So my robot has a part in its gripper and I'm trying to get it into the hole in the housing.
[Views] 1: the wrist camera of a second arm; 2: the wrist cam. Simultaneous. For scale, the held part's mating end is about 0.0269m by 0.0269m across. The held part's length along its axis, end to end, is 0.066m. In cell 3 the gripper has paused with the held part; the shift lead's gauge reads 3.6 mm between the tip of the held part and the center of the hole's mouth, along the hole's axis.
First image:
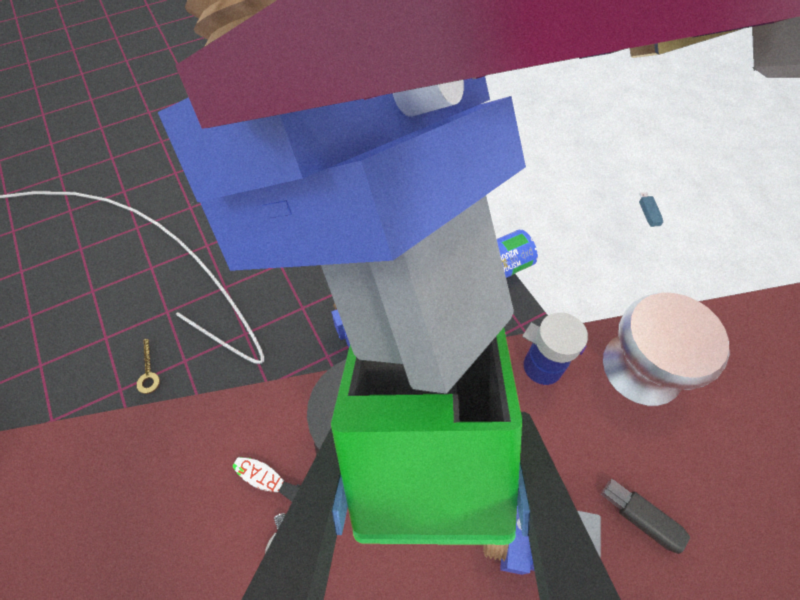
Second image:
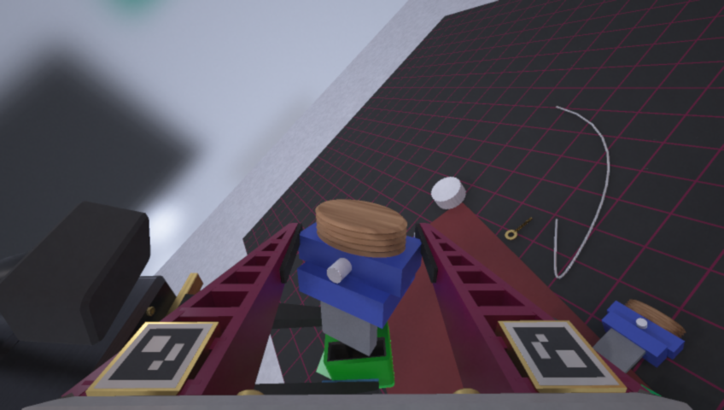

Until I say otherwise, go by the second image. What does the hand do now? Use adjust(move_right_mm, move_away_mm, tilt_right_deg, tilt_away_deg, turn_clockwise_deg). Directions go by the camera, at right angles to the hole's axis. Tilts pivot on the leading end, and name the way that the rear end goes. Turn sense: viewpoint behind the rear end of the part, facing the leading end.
adjust(-2.0, 0.3, -11, -10, -31)
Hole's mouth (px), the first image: [426, 369]
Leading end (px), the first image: [424, 348]
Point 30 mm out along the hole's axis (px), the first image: [416, 228]
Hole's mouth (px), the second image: [356, 330]
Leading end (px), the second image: [359, 326]
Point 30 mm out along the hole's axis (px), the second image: [346, 296]
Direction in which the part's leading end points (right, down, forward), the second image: [0.00, 0.91, 0.41]
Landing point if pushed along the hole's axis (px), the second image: [360, 329]
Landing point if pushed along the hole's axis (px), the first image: [425, 362]
